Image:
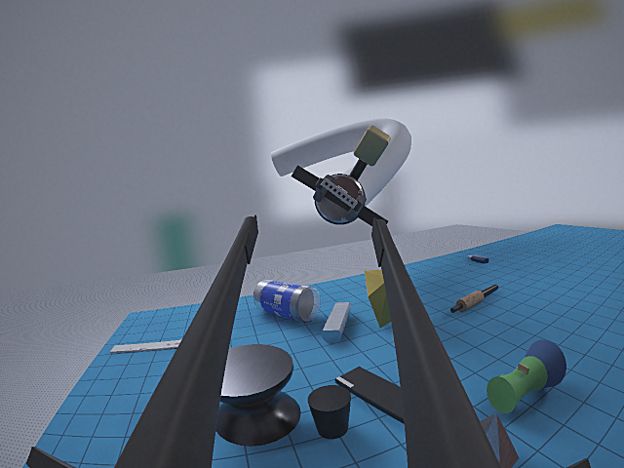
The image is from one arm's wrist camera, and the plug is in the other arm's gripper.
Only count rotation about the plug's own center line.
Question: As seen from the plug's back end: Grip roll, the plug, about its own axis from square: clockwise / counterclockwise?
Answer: counterclockwise
